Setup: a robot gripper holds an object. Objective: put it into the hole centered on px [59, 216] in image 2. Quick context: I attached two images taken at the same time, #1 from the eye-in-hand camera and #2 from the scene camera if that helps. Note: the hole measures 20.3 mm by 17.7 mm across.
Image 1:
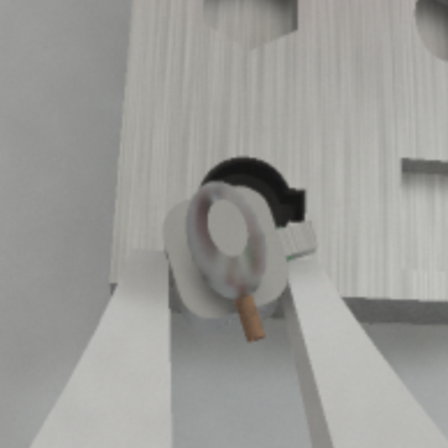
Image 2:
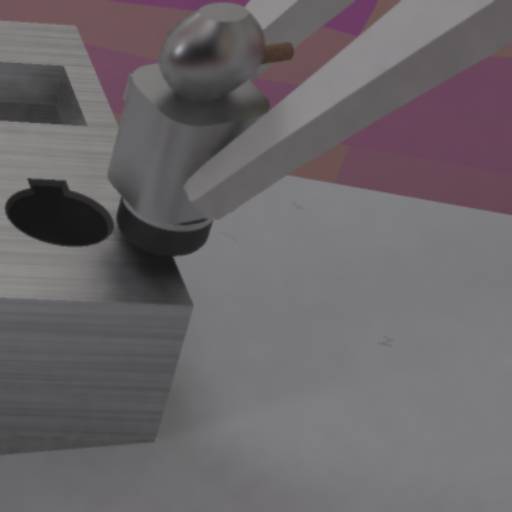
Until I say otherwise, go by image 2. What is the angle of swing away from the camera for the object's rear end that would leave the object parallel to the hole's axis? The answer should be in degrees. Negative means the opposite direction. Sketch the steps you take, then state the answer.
If it were straight, the object would be seen about 60° from end-on
It's seen about 56° from end-on
Its rear end leans 60 - 56 = 4° toward the camera, so its leading end points away from the camera
Answer: 4
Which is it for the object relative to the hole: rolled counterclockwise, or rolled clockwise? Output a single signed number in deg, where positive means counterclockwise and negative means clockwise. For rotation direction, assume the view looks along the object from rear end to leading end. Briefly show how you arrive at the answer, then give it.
Across its leading end, its midline runs from (124, 236) to (197, 221)
Matched to the hole, that would run from (118, 227) to (203, 230)
So it's rolled about 20° counterclockwise
Answer: 20
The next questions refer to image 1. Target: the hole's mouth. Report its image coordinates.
(245, 202)
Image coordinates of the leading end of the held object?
(221, 285)
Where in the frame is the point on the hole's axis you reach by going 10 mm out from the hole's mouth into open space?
(251, 187)
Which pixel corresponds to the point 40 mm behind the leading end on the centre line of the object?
(227, 232)
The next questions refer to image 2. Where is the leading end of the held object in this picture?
(161, 229)
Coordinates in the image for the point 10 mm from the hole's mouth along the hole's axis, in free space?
(70, 166)
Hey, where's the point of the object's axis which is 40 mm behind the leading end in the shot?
(219, 27)
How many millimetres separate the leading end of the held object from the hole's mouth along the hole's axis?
1.0 mm
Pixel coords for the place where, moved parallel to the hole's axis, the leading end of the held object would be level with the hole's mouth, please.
(160, 233)
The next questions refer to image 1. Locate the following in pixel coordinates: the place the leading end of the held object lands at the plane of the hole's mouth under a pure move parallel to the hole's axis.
(221, 286)
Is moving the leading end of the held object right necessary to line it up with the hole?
yes
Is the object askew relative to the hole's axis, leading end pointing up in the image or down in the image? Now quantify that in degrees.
down, 1 degree
